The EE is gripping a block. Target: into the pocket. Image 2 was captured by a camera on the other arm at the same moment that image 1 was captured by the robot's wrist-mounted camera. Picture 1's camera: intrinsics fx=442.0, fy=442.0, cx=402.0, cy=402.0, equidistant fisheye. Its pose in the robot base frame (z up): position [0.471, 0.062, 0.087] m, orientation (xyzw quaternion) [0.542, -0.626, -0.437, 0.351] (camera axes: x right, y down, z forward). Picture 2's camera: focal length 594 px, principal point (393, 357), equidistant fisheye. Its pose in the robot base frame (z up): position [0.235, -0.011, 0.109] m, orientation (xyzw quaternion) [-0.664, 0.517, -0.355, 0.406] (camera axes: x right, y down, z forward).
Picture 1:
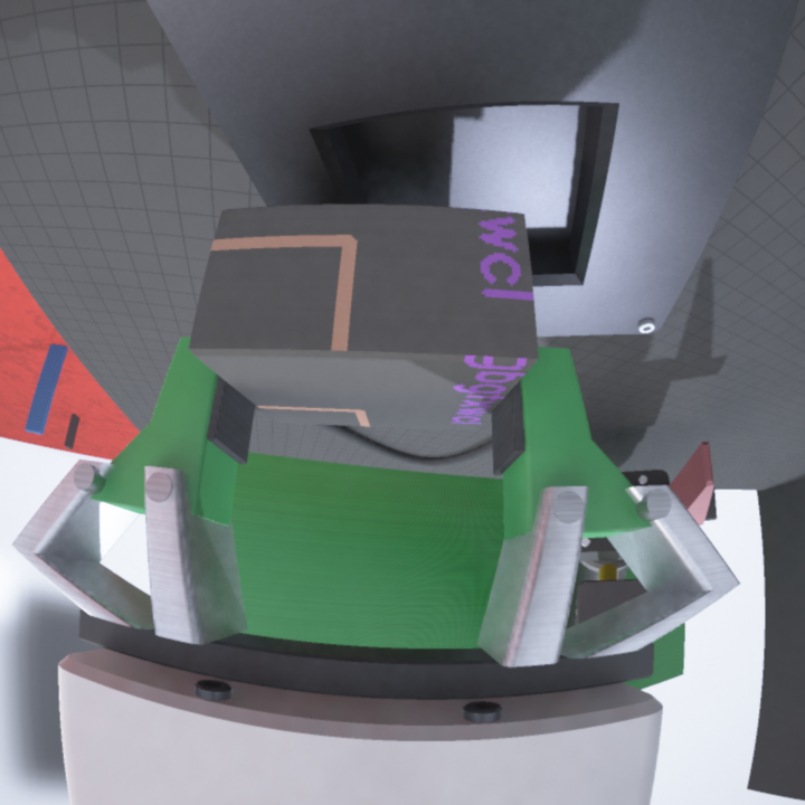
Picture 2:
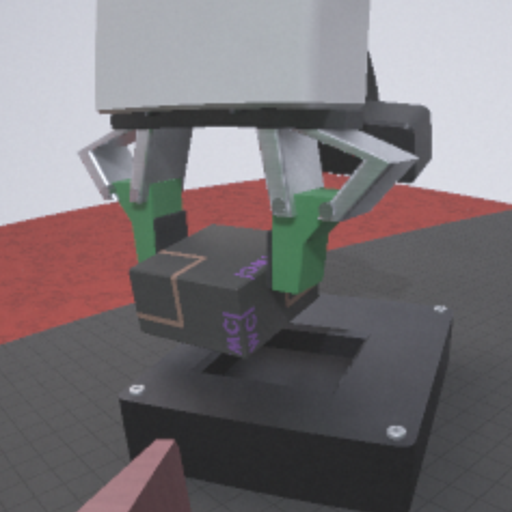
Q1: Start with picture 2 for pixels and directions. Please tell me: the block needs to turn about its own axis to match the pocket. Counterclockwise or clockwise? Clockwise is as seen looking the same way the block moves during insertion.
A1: counterclockwise
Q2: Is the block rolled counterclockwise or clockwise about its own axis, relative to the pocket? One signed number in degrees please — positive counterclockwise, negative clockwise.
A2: -12
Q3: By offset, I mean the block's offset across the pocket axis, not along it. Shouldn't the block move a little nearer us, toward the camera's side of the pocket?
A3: Yes
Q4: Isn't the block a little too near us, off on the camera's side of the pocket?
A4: No
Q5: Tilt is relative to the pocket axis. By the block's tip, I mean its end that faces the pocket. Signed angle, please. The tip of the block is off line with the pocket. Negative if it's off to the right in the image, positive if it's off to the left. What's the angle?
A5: -4°
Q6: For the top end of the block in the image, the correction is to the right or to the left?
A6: right
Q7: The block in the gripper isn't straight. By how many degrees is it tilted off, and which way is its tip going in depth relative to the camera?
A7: 6°, tip away from the camera
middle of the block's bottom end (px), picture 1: (376, 278)
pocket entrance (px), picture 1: (475, 214)
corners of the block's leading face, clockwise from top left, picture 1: (228, 209), (518, 212), (474, 329), (289, 323)
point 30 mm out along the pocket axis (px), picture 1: (485, 349)
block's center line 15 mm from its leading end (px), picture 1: (371, 352)
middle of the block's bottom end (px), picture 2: (231, 315)
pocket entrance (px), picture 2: (286, 350)
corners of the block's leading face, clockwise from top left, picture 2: (144, 332), (220, 281), (316, 299), (246, 359)
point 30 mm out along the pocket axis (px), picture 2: (285, 266)
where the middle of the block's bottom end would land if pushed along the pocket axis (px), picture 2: (233, 346)
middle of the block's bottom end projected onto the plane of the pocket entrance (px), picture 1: (380, 233)
